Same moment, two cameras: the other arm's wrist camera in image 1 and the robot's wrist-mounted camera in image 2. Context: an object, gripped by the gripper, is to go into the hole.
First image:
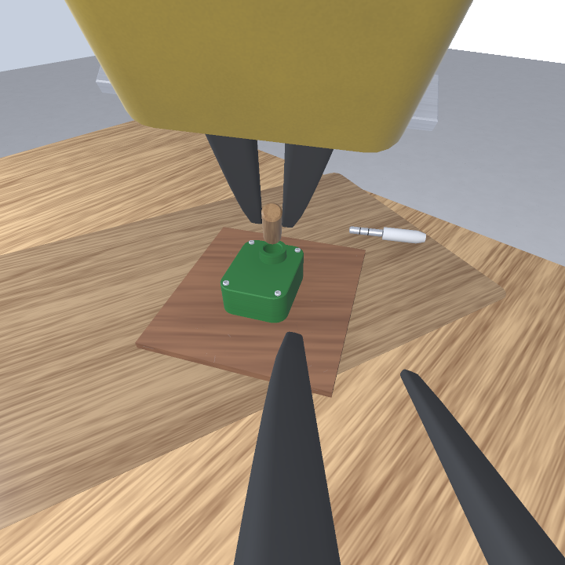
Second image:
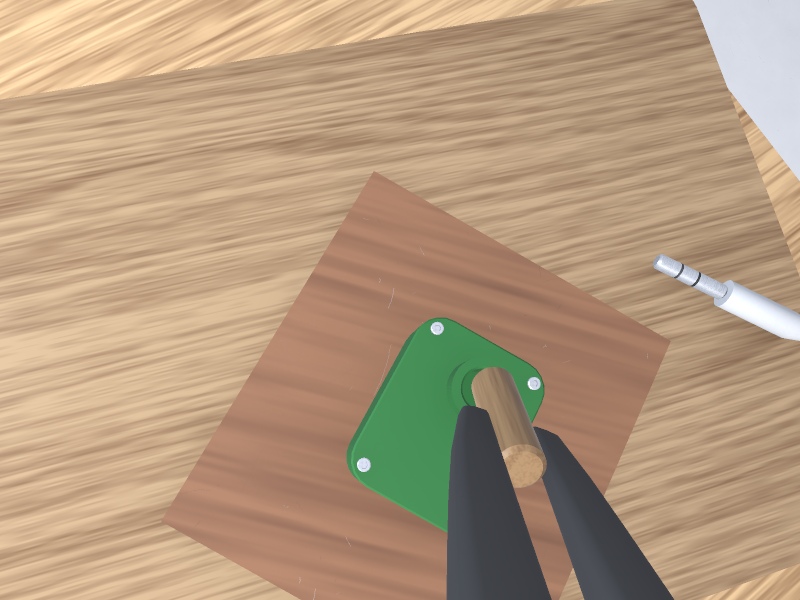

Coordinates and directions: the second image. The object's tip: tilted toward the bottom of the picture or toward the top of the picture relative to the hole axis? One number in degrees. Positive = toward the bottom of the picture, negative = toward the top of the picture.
-31.5
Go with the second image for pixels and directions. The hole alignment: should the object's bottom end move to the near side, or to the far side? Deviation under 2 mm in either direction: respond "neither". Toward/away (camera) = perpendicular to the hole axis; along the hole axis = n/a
neither
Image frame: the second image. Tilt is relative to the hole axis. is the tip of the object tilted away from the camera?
yes
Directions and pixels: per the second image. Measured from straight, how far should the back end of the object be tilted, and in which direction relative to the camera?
15.0°, away from the camera
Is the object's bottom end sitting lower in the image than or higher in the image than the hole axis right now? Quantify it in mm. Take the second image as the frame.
0.9 mm higher
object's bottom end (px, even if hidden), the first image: (272, 236)
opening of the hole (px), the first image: (272, 247)
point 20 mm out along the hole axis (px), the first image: (271, 224)
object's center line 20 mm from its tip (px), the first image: (272, 225)
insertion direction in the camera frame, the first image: [0.01, 0.75, 0.66]
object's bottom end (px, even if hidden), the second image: (492, 383)
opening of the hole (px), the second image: (483, 389)
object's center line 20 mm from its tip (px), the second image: (504, 420)
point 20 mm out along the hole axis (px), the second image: (502, 384)
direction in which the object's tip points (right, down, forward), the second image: [-0.02, -0.38, 0.92]
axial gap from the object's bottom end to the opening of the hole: 9.2 mm
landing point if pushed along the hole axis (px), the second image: (483, 385)
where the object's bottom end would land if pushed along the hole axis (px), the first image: (272, 246)
